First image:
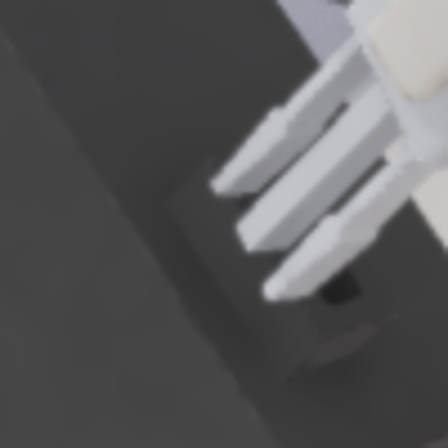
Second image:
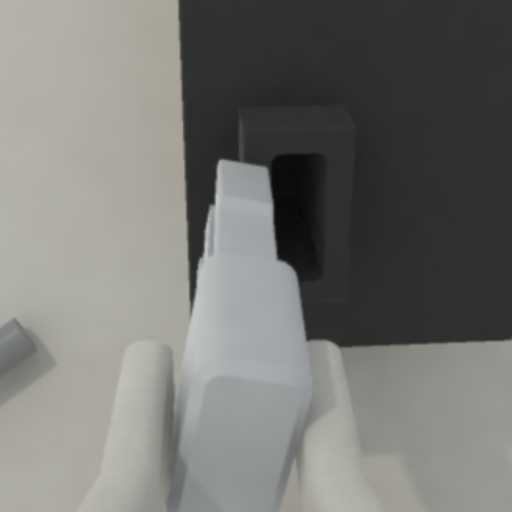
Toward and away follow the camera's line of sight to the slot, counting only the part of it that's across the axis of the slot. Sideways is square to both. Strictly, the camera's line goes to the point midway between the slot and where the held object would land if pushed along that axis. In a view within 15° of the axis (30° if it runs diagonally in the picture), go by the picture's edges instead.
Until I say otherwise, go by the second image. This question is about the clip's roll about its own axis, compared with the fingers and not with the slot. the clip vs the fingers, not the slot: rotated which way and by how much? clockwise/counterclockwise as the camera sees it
clockwise, 10.6°
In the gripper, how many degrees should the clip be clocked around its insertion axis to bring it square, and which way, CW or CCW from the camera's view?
10.6° CCW
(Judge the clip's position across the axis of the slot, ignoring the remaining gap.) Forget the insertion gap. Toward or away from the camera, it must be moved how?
Away from the camera
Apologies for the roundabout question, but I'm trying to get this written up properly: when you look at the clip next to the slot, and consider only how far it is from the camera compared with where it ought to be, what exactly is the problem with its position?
It's too close to the camera
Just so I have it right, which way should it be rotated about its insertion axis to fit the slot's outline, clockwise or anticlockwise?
Anticlockwise
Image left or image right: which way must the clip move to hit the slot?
Image right
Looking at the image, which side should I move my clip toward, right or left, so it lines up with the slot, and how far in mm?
Right, 8.9 mm
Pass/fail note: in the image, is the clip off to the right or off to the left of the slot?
Off to the left
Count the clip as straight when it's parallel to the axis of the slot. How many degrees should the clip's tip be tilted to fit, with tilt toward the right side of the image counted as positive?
-2.9°
